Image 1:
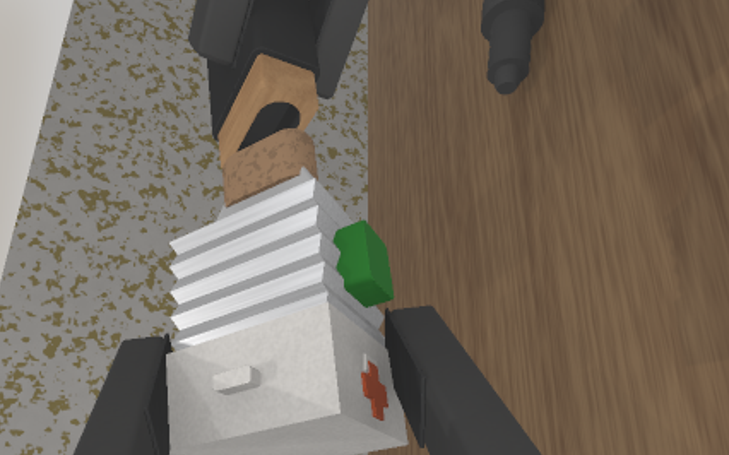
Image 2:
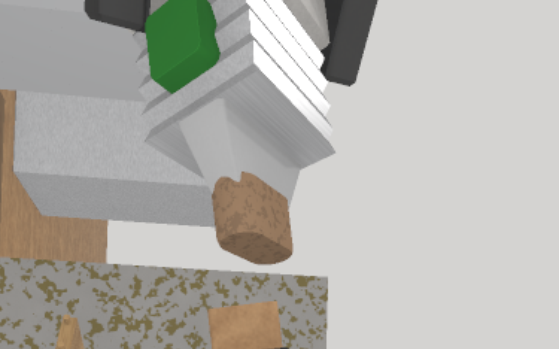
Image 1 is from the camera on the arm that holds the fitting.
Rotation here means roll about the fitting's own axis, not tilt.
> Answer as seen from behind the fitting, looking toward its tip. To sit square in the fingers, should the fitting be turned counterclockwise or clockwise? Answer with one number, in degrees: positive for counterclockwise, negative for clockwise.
-28
